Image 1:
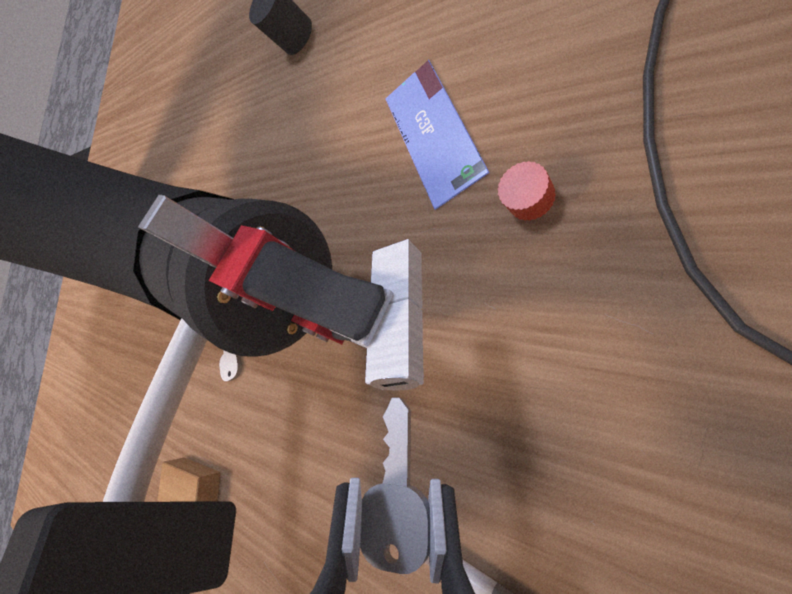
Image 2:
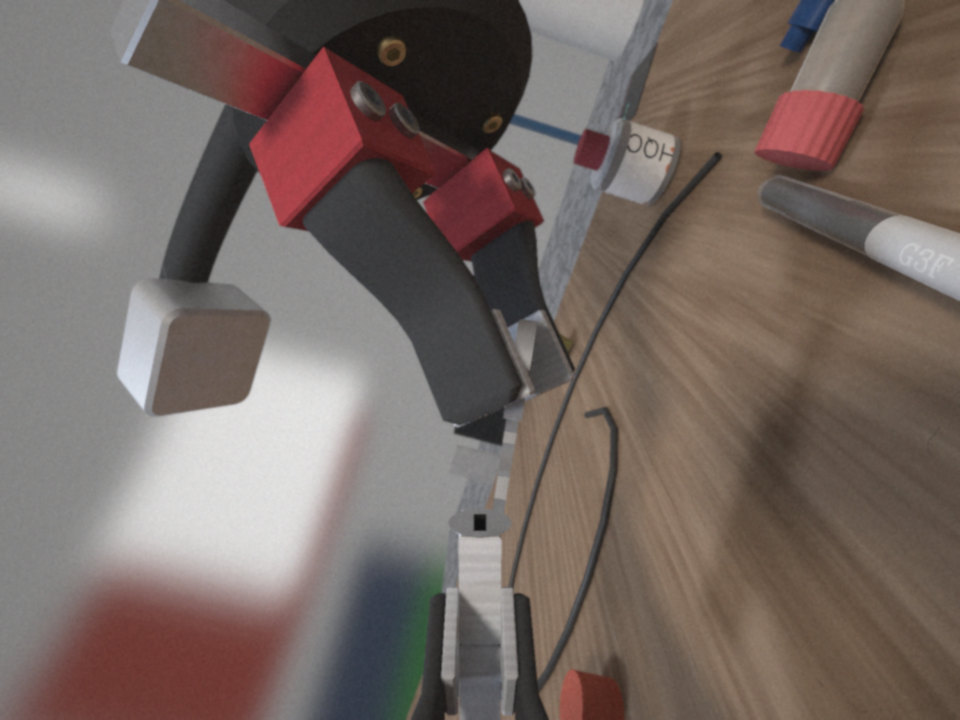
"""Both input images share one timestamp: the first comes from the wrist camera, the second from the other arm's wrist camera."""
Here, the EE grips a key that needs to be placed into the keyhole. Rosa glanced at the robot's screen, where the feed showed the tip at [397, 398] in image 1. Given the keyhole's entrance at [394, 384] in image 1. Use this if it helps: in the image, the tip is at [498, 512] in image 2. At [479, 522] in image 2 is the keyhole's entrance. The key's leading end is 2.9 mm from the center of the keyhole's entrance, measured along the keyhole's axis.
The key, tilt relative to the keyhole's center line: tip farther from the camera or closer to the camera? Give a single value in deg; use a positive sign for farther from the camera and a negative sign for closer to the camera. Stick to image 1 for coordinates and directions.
-9
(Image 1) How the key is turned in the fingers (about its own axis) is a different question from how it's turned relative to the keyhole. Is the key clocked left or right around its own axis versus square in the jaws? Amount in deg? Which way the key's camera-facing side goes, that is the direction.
24° left
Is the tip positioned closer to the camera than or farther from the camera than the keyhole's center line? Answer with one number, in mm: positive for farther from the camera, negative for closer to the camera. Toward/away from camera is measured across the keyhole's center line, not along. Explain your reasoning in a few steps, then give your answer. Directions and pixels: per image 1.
Image 1: tip at [397, 398], keyhole at [394, 384]
Image 2: tip at [498, 512], keyhole at [479, 522]
Let g be the gap along the axis, d the offset away from image 1's camera, and s the offset to the right in image 1
s ≈ 0.8 mm
In image 1 it looks 3.8 mm out along the axis: 0.97 g + 0.25 d = 3.8
In image 2 it looks 3.8 mm across the axis (right is positive): 0.85 d + 0.53 s = 3.8
Solving: g = 2.9 mm, d = 4.0 mm
So: 4.0
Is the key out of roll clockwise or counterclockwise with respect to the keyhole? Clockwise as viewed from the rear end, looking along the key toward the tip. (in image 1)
Clockwise
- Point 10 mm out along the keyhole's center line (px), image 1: [393, 422]
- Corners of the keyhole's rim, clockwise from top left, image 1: [379, 384], [404, 381], [409, 383], [385, 387]
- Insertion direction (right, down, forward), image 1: [0.02, -0.88, 0.47]
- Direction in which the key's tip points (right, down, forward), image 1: [0.02, -0.95, 0.32]
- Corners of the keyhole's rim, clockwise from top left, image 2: [473, 514], [486, 514], [486, 531], [473, 531]
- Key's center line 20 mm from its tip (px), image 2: [512, 421]
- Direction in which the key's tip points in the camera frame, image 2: [-0.14, 0.97, 0.19]
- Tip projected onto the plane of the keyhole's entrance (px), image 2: [498, 525]
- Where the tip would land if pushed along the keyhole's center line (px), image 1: [397, 388]
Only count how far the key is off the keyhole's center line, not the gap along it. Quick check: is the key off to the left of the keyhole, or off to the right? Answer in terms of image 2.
It's off to the right.
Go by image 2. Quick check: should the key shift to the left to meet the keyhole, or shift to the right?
It should shift to the left.
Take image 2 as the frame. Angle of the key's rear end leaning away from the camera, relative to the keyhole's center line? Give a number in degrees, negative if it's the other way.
-5
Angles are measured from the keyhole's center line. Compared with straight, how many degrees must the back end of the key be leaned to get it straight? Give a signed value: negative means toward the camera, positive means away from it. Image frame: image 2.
+5°
